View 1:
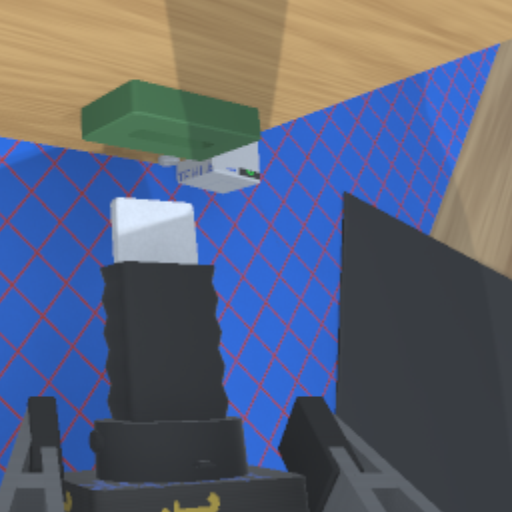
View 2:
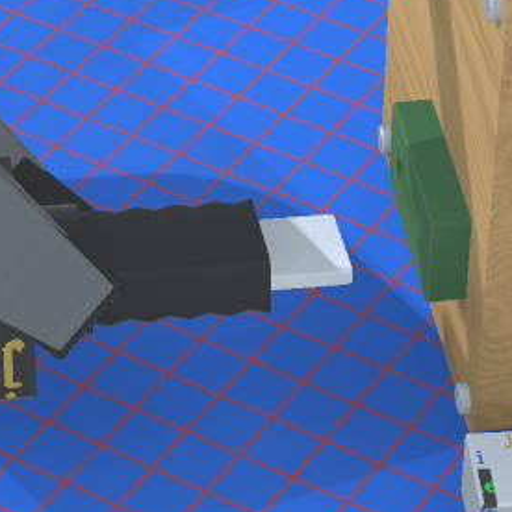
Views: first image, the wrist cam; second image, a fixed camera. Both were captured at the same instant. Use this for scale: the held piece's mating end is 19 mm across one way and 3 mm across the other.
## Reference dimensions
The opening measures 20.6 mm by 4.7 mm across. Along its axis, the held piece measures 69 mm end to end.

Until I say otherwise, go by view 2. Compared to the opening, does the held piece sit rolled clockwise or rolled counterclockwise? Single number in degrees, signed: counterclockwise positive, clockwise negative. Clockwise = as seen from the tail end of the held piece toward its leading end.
9
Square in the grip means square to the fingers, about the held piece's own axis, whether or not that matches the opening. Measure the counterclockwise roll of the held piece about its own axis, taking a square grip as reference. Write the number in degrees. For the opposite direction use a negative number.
-18
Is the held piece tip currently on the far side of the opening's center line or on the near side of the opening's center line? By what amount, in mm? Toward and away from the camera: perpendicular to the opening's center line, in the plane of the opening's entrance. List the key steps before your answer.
View 2: leading end at [342, 248], opening at [408, 201]
View 1: leading end at [151, 201], opening at [171, 140]
Let g be the gap along the axis, d the offset away from view 2's camera, and s the offset downward in view 2
s ≈ 7.0 mm
In view 2 it looks 11.9 mm out along the axis: 0.98 g + 0.17 d = 11.9
In view 1 it looks -5.0 mm across the axis (right is positive): -1.0 d - 0.06 s = -5.0
Solving: g = 11.3 mm, d = 4.6 mm
Final answer: Far side, 4.6 mm
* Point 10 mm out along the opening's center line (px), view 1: [175, 186]
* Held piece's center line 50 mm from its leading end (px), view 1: [171, 450]
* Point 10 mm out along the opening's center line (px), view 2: [350, 206]
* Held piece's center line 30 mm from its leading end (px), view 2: [166, 262]
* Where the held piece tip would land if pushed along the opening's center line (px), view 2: [407, 242]
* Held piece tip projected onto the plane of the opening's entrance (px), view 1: [148, 151]
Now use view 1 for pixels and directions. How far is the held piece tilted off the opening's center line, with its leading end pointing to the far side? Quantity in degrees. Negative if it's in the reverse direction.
1
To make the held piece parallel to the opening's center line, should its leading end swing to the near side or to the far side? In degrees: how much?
Near side, 1 degree
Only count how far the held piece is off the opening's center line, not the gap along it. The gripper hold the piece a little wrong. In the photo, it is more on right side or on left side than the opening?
Left side
